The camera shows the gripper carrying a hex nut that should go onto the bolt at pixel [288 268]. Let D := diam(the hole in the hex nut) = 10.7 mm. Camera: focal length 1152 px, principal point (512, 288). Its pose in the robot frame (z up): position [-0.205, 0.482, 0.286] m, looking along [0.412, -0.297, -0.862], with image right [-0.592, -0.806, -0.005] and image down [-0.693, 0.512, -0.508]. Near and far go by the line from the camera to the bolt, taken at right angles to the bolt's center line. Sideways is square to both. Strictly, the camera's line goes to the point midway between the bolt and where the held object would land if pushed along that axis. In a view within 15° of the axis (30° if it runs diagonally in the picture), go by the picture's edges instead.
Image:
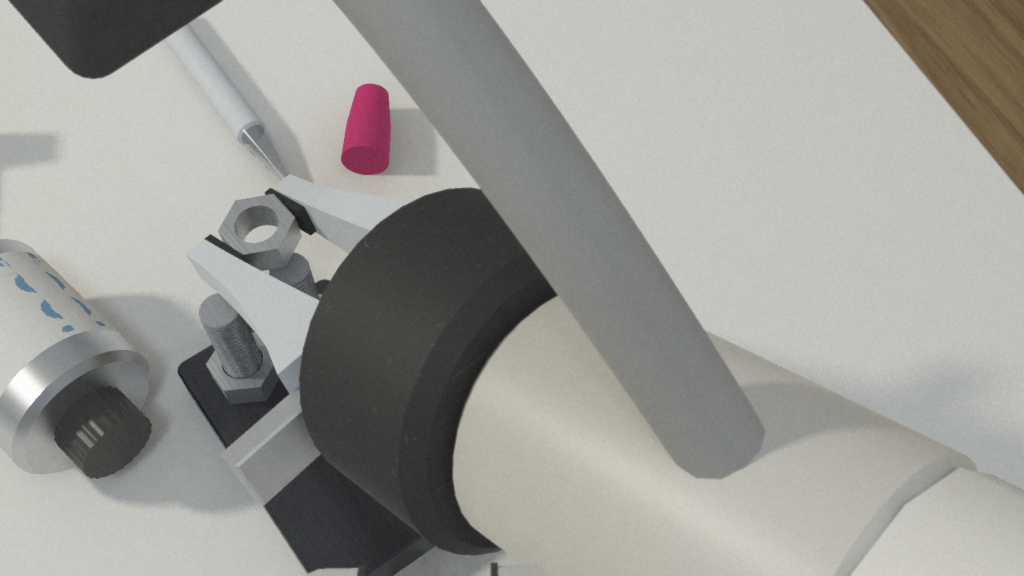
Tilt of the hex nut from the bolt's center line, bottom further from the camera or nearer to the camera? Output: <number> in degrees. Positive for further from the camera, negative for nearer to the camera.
-1

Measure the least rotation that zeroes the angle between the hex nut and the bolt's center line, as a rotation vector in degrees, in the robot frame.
[2, -2, 0]

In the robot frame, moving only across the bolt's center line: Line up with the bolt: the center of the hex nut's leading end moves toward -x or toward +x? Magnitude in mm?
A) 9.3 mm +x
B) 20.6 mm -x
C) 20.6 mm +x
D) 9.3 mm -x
D

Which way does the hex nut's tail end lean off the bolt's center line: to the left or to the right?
Left

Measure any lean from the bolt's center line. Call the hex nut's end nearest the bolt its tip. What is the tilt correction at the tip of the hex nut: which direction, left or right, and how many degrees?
Left, 2°

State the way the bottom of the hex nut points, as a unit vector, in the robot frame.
[-0.03, -0.03, -1.00]

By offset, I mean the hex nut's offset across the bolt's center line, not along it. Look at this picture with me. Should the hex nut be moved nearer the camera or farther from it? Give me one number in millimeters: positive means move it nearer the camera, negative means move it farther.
+8.7 mm

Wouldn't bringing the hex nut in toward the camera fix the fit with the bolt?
Yes

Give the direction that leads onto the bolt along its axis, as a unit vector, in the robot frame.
[0.00, 0.00, -1.00]

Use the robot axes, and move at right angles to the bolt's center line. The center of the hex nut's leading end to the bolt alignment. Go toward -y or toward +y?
-y

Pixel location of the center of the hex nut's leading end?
(264, 243)

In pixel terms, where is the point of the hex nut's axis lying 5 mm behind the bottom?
(259, 232)

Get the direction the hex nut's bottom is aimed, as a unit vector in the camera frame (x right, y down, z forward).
[0.05, 0.51, 0.86]

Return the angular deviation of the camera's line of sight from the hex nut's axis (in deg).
36°

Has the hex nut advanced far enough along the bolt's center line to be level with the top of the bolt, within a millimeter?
Yes

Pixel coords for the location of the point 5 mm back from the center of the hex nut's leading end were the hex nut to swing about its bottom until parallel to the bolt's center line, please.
(260, 232)

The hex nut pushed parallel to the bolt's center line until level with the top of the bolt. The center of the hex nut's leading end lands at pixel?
(265, 244)
